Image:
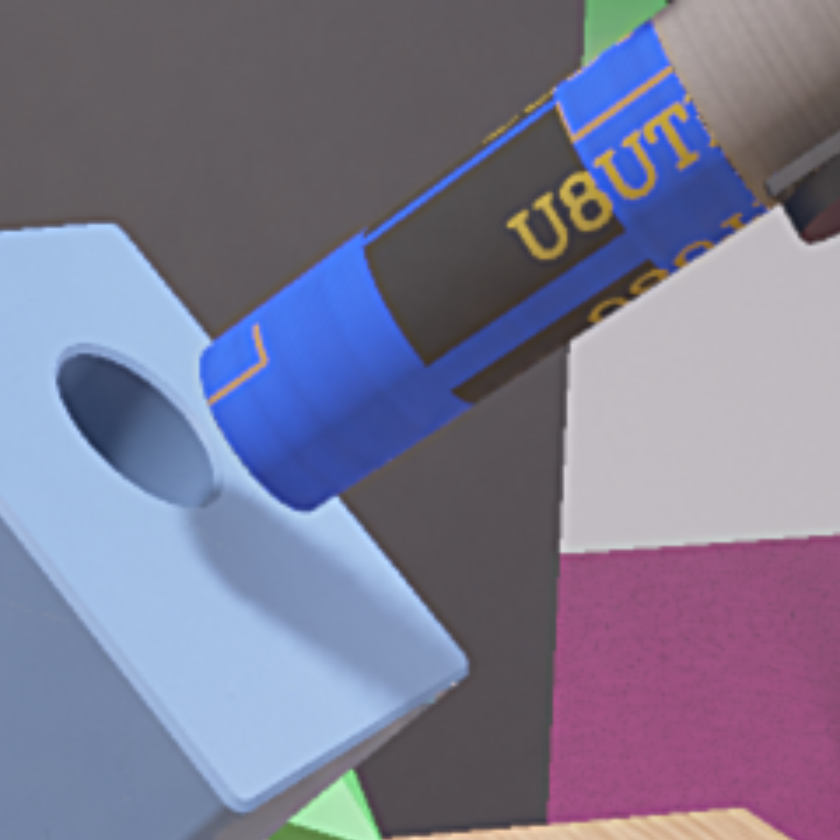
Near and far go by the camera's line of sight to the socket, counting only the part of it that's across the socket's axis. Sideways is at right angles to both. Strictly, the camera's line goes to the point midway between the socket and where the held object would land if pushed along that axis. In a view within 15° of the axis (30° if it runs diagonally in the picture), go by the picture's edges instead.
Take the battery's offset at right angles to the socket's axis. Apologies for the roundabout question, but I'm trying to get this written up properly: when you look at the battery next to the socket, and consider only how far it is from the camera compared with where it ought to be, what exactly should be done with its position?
Move it farther from the camera
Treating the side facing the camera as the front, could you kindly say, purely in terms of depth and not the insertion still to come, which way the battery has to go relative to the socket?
Toward the back
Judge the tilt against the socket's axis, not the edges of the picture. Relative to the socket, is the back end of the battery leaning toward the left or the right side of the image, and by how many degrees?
Toward the right side, 11 degrees
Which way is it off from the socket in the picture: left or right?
Right
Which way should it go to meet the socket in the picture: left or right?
Left
